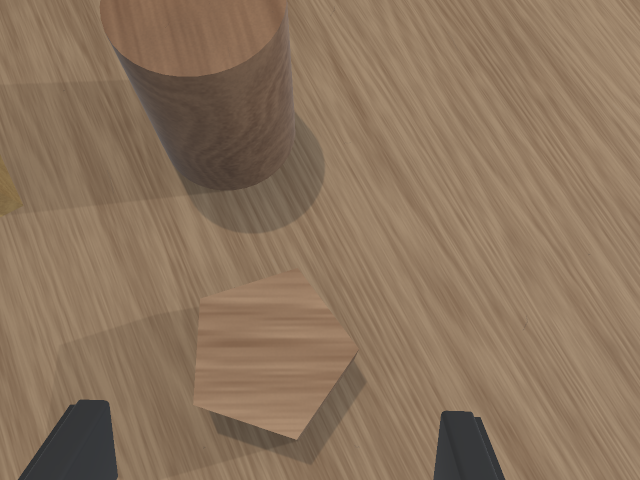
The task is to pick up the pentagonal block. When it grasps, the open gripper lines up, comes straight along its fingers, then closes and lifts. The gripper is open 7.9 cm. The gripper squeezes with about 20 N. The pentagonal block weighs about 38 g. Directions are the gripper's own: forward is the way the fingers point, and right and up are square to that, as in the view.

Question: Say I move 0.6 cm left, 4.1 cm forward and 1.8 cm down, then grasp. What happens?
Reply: It slips out of the fingers as they lift.

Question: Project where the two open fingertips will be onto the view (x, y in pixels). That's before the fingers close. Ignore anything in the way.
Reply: (145, 398) and (388, 405)

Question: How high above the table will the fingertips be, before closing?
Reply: 3.2 cm

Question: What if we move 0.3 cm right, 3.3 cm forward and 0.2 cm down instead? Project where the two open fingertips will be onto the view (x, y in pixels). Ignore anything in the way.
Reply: (162, 372) and (424, 380)

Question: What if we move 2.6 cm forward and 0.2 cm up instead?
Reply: (145, 373) and (420, 382)

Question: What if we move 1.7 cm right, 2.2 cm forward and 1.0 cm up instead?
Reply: (201, 358) and (488, 367)

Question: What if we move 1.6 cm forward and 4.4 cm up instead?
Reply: (119, 248) and (442, 257)

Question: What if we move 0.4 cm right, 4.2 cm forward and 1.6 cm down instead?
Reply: (177, 394) and (420, 401)
